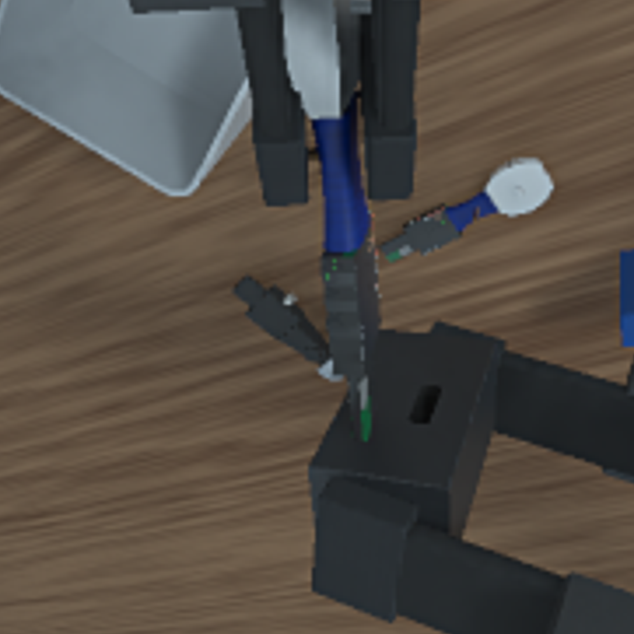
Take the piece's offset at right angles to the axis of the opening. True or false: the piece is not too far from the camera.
True

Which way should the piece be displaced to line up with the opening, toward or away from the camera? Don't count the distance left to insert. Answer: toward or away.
away

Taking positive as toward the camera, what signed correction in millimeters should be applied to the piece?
-5.7 mm

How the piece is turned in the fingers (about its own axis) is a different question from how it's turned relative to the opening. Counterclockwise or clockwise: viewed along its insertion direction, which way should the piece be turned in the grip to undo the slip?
It should be turned counterclockwise in the grip.

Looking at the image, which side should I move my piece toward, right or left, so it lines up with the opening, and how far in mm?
Right, 11.6 mm

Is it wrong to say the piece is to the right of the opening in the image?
Yes
